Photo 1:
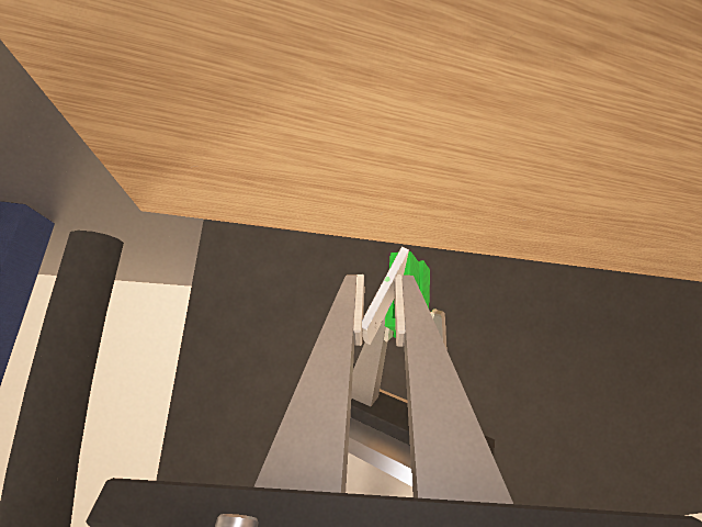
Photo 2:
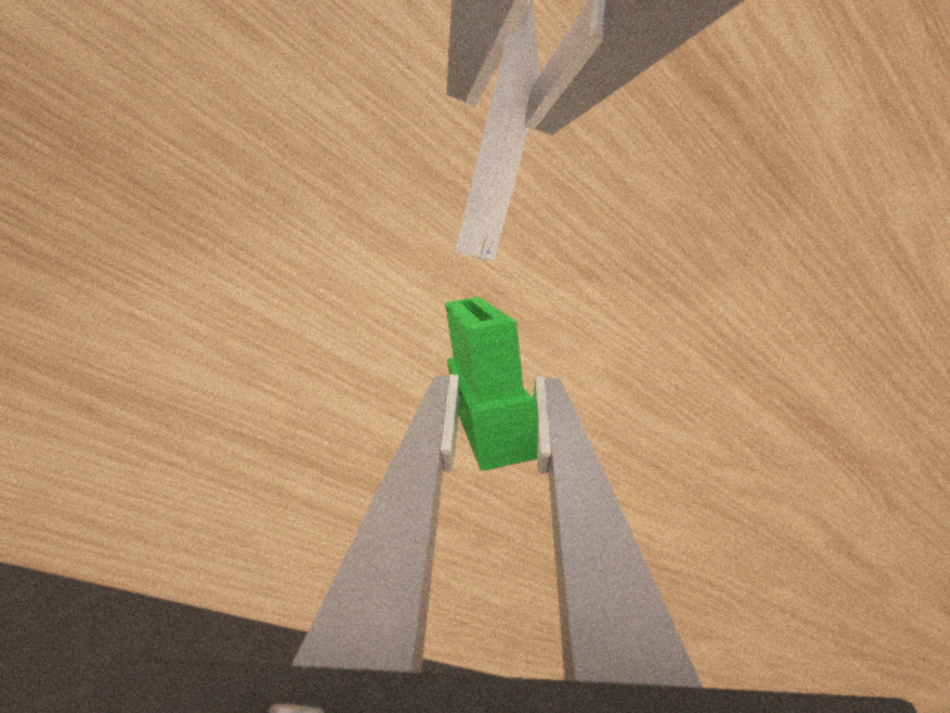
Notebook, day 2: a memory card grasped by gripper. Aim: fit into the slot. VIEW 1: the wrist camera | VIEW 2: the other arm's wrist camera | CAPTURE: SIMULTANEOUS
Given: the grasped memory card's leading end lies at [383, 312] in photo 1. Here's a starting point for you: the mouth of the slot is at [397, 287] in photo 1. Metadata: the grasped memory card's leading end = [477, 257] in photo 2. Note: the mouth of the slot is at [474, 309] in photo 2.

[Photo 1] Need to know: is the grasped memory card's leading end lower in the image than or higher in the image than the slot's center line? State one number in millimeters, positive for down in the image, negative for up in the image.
12.6
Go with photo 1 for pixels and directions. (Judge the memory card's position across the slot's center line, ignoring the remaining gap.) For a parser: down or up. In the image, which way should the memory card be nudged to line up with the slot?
up
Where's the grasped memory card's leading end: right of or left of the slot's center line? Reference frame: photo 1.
Left
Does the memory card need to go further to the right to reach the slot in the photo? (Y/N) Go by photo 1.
Y
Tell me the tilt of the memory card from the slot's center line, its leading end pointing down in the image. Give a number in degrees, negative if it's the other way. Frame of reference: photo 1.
-4
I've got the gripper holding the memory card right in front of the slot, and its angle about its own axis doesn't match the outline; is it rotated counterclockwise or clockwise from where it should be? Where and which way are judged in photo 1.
It's rotated 22° clockwise from where it should be.
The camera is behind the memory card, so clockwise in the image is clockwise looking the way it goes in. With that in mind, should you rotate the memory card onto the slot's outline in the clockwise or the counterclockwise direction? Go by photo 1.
Rotate it in the counterclockwise direction.
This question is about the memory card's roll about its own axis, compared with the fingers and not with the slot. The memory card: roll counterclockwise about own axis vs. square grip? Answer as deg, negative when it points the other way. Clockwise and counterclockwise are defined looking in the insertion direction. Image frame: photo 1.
-27
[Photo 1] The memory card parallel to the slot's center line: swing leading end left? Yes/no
No
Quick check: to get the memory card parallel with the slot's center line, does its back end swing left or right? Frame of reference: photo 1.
Left
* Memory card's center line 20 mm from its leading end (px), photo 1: [384, 298]
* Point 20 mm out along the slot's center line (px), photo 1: [378, 269]
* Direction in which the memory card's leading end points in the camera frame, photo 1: [0.08, 0.35, 0.93]
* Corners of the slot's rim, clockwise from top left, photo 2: [459, 301], [470, 299], [495, 318], [481, 321]
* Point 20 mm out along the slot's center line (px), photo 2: [461, 205]
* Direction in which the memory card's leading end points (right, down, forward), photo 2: [-0.25, 0.94, 0.22]
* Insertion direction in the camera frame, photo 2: [0.13, 0.95, 0.29]
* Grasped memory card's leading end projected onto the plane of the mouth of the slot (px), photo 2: [485, 321]
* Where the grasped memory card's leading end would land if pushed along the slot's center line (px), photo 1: [393, 319]
